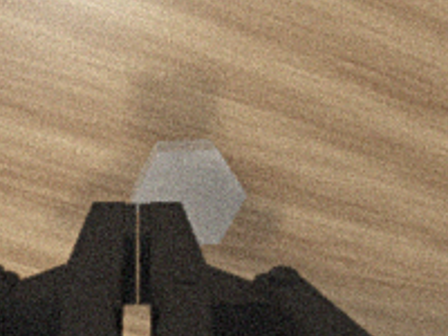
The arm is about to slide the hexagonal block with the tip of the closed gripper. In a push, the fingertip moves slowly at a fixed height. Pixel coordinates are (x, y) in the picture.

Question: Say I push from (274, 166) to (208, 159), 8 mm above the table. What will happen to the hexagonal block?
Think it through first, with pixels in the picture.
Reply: In the picture, it goes mostly left.
The center of mass is at (187, 192).
The push's line passes above the center of mass.
Pushing left, above the center of mass, turns it counterclockwise.
Answer: It slides, and turns counterclockwise by about 20° (seen from above).
